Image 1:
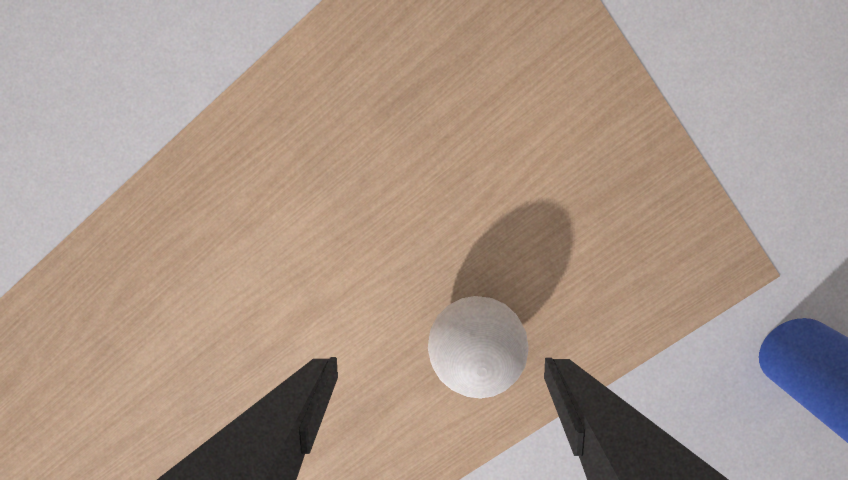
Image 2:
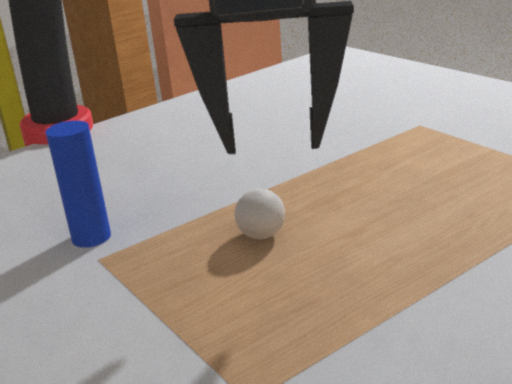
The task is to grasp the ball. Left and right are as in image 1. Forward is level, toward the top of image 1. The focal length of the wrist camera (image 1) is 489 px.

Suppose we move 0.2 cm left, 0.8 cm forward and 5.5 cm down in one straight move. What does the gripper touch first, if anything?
Nothing

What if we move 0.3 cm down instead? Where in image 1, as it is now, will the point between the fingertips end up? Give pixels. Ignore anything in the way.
(440, 362)
